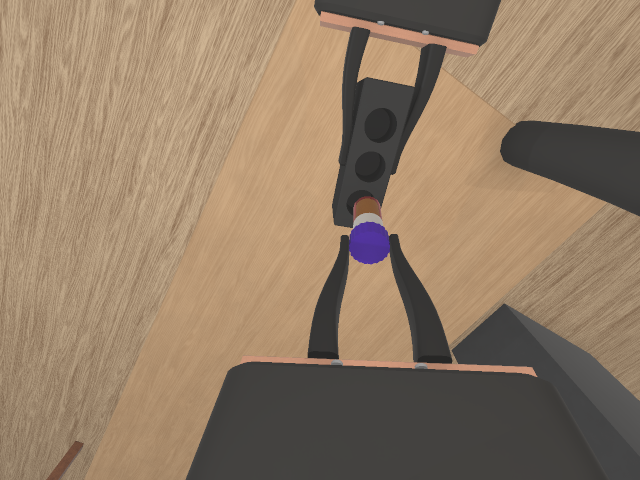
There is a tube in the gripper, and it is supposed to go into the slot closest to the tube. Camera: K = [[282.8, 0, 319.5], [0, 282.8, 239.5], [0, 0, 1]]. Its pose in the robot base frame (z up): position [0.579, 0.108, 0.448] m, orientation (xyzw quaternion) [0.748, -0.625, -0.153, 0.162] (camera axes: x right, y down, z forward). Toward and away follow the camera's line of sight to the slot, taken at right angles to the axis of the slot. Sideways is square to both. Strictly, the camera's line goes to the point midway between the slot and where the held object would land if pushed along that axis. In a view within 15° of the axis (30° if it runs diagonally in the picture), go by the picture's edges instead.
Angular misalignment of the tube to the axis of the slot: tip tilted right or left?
Right
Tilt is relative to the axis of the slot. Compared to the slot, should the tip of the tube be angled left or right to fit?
Left.
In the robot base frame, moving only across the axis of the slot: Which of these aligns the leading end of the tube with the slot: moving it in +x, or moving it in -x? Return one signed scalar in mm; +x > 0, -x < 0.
-1.2
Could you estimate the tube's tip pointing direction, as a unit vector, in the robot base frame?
[0.17, -0.05, -0.98]
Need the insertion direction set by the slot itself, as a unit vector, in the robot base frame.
[0.00, 0.02, -1.00]
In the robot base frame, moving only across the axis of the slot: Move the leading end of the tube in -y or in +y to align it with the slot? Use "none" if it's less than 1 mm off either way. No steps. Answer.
+y
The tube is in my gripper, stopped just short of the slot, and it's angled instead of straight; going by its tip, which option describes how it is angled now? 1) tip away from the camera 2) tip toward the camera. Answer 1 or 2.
2
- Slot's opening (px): [361, 204]
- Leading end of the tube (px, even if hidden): [366, 207]
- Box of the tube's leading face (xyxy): [355, 197, 378, 217]
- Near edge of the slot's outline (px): [355, 191]
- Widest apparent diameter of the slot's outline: 29 px
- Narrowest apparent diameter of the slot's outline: 27 px
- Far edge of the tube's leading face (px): [370, 217]
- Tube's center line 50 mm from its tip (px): [368, 239]
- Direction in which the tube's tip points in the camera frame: [0.10, -0.57, 0.81]
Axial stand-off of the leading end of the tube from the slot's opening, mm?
Hard to tell from this far: probably 0 to 23 mm. A closer look would settle it.
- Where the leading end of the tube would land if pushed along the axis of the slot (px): [365, 203]
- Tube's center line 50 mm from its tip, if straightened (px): [376, 230]
